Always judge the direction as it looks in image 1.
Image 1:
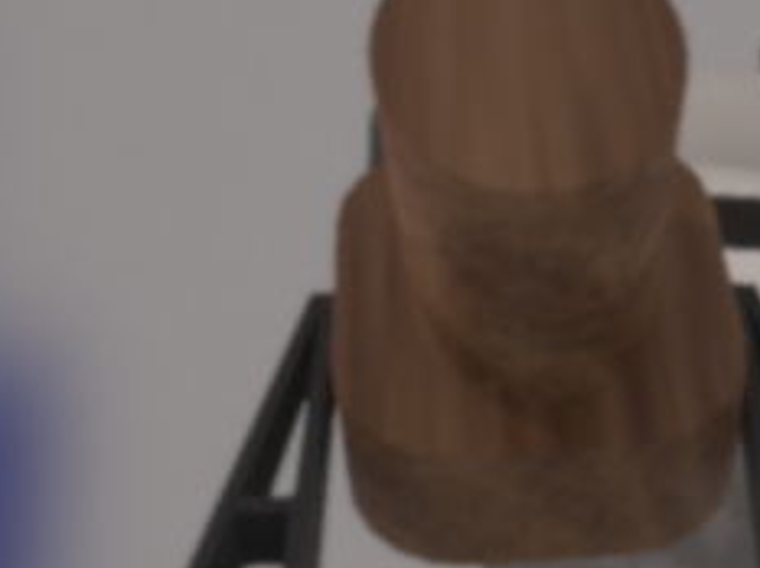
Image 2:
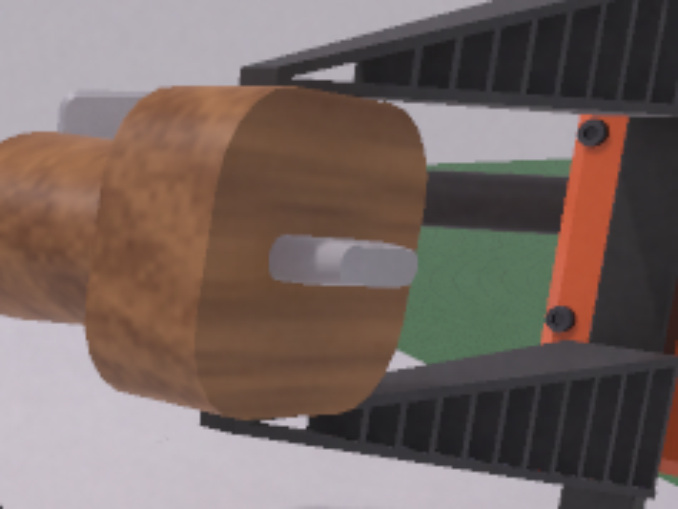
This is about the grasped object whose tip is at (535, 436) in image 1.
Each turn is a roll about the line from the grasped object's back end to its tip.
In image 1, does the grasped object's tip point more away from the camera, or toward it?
Away
